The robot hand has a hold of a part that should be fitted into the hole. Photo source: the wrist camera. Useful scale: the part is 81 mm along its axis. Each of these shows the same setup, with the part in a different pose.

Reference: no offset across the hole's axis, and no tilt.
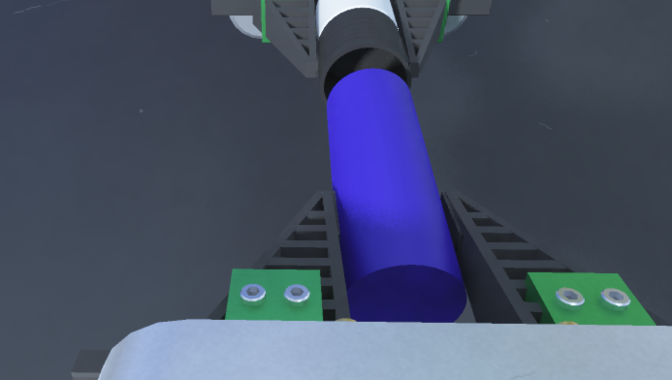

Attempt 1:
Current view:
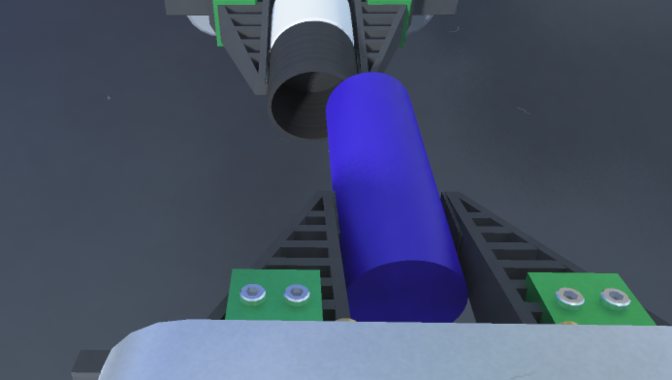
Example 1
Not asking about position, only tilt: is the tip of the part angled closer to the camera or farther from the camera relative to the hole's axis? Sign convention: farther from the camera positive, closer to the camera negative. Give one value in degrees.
7
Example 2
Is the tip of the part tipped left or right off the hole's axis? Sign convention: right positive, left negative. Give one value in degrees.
-1
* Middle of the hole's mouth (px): (313, 107)

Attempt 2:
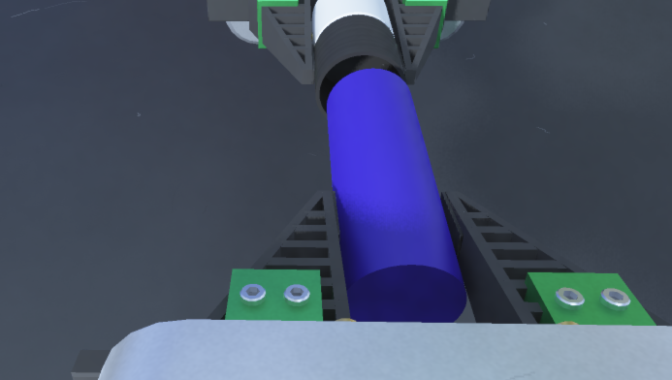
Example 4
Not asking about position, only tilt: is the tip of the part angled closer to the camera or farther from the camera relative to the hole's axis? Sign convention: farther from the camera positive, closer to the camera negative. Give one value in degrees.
0
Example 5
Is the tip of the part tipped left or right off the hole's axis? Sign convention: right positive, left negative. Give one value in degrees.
0
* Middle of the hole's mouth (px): (360, 92)

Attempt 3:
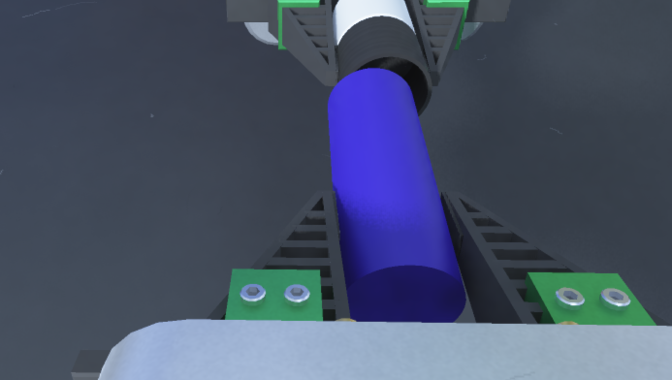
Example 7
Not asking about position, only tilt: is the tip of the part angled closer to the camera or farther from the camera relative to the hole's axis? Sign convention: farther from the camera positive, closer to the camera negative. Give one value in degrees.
0
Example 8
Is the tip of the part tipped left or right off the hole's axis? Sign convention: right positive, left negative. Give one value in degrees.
0
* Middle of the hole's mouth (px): (385, 94)

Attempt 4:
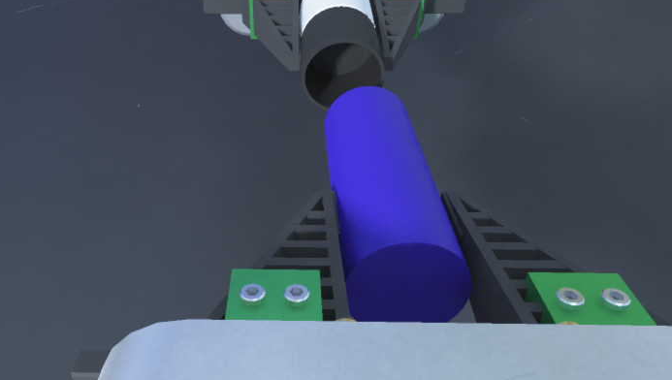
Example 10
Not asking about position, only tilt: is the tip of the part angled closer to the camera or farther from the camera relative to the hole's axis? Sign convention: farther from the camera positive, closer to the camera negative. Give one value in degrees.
8
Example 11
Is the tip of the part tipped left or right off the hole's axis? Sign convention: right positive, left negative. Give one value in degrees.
-2
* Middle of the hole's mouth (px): (342, 77)

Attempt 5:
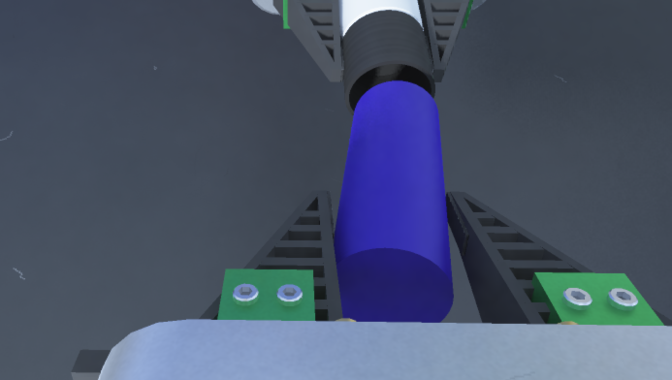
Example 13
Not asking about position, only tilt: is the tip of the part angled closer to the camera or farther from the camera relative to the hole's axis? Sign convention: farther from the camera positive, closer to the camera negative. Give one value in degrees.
18
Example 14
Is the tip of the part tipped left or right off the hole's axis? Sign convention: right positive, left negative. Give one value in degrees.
5
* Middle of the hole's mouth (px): (389, 95)

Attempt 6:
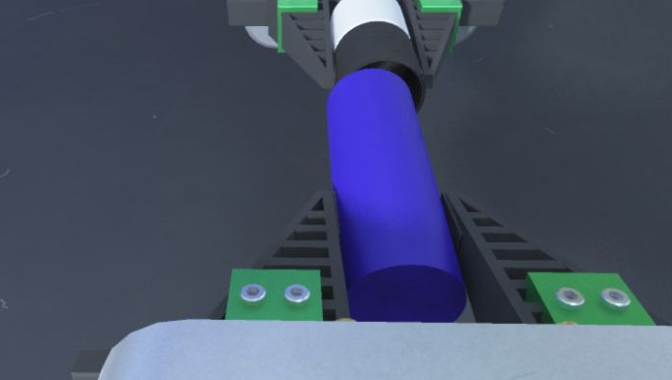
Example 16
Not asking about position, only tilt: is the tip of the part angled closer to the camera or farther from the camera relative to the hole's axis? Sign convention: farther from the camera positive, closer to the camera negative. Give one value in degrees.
0
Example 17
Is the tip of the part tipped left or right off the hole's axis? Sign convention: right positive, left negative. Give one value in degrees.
0
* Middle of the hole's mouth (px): (381, 96)

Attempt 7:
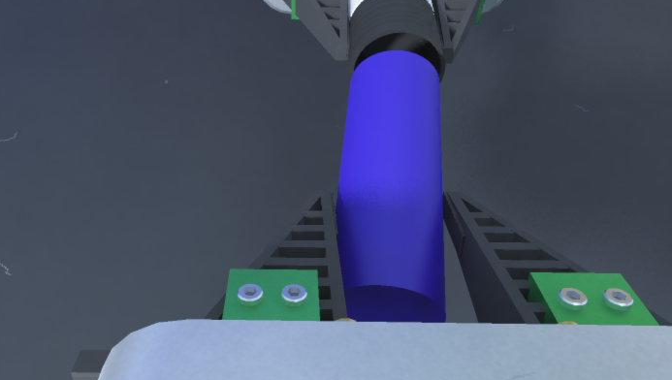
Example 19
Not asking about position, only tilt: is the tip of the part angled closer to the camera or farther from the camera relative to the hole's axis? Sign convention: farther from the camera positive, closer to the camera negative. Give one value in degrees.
-5
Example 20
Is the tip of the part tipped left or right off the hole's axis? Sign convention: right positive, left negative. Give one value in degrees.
6
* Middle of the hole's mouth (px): (396, 71)
